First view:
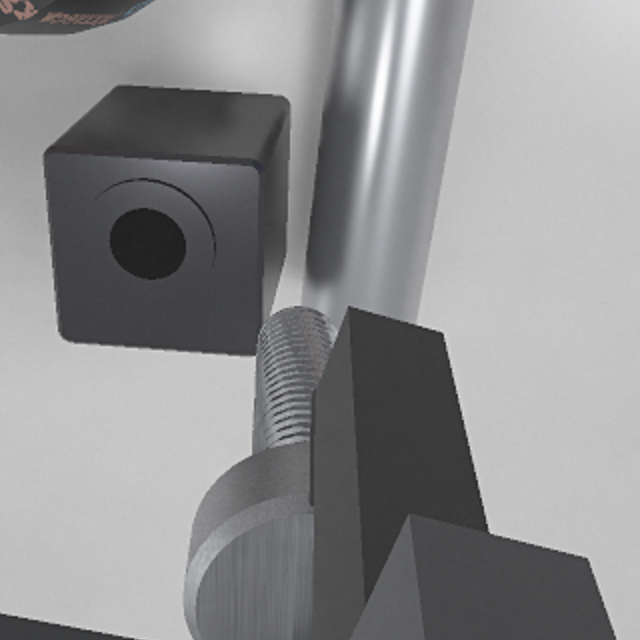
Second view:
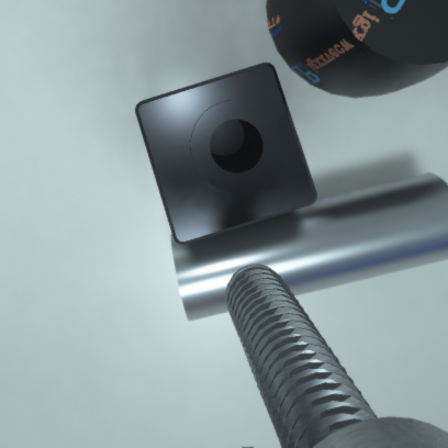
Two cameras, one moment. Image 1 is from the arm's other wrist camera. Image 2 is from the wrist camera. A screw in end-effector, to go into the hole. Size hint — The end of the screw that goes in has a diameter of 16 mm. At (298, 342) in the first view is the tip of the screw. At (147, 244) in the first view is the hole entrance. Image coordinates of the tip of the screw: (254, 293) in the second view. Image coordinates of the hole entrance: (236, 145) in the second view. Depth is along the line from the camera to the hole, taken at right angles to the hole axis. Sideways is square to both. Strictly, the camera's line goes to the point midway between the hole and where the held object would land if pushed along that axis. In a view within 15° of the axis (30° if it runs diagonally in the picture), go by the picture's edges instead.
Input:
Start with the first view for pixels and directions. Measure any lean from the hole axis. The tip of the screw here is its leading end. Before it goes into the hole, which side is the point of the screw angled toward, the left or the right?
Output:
It's angled toward the left.
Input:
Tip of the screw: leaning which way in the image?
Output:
Left
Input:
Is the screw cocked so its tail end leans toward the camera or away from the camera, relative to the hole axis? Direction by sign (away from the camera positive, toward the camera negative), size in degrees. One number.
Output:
-6
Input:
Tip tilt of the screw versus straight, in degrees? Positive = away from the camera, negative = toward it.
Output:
+6°
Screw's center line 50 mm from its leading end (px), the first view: (305, 494)
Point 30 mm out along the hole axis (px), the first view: (107, 311)
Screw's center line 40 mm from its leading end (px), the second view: (318, 412)
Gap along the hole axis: 21 mm
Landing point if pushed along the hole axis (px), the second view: (243, 264)
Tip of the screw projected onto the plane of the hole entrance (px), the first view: (307, 294)
